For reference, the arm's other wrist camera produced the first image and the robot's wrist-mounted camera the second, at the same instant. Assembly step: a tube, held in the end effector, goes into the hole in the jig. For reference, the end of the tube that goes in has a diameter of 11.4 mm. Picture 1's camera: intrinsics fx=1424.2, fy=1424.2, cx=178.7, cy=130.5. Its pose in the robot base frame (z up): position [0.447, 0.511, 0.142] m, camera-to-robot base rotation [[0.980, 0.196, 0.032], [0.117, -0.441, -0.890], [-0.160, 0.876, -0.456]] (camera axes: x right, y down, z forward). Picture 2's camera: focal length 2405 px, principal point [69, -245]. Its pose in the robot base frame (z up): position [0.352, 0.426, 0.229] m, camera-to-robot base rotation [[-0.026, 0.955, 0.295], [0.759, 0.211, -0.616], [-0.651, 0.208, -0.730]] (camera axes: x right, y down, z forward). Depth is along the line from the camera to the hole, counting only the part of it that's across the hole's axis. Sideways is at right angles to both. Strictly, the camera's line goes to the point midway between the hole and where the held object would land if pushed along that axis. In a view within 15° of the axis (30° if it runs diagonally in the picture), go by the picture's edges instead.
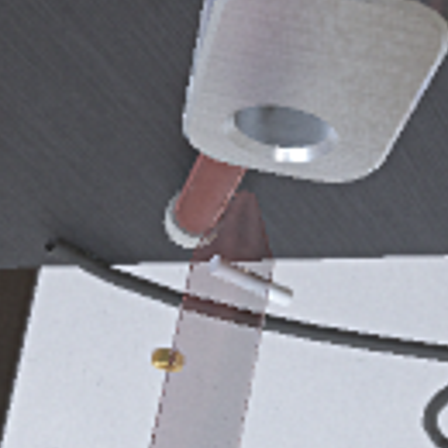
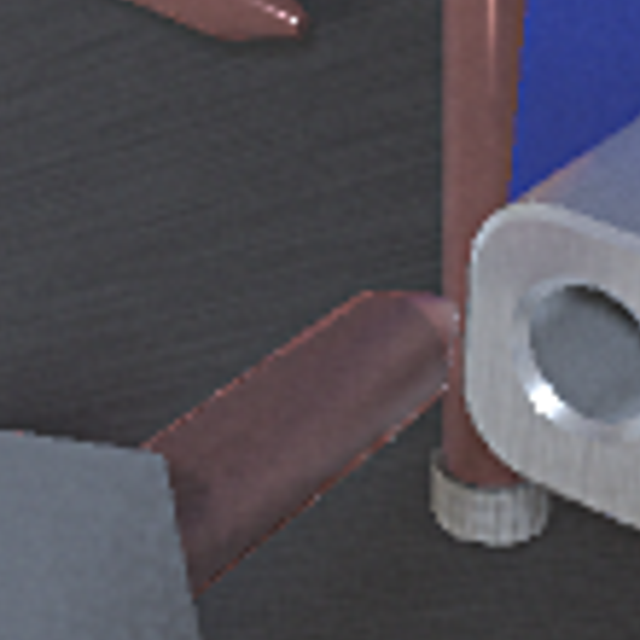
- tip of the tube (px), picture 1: [246, 196]
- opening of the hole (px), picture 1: [280, 134]
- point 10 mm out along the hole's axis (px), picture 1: [270, 199]
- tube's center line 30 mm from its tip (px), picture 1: [206, 389]
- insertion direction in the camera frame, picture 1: [0.16, -0.88, 0.46]
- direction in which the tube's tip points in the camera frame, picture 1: [0.20, -0.83, 0.52]
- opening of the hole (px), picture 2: [585, 360]
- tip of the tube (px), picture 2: [444, 311]
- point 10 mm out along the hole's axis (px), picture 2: [529, 405]
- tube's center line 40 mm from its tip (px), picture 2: [207, 490]
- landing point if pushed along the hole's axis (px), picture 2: [470, 293]
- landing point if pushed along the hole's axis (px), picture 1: [250, 168]
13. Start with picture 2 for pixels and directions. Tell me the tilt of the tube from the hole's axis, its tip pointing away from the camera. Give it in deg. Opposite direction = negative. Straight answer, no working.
+4.9
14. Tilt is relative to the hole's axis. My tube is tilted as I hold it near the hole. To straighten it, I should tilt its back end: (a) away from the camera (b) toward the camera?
a
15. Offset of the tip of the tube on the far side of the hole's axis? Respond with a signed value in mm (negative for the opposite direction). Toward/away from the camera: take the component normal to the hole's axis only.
+6.2
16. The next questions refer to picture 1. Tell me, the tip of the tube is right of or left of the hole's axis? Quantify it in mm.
left, 3.3 mm
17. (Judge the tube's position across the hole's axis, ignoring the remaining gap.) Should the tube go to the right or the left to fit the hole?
It should go to the right.
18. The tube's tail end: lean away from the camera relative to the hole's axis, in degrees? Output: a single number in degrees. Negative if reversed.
-4.4
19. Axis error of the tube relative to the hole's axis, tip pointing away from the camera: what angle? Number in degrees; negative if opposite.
+4.4
